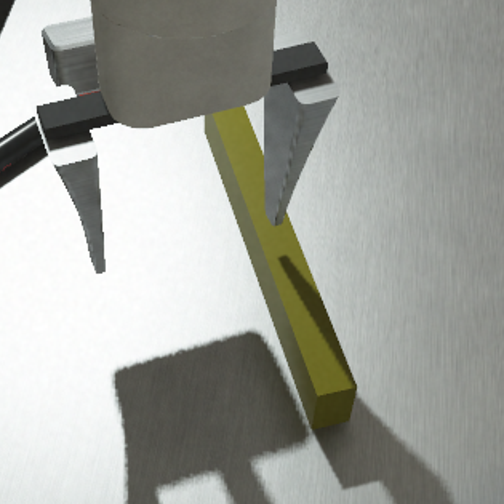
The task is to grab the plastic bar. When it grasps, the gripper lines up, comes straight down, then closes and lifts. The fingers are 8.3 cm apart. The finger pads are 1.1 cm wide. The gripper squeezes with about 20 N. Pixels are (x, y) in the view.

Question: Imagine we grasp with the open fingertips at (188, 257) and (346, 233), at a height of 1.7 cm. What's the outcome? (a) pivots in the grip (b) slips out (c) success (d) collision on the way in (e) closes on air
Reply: c
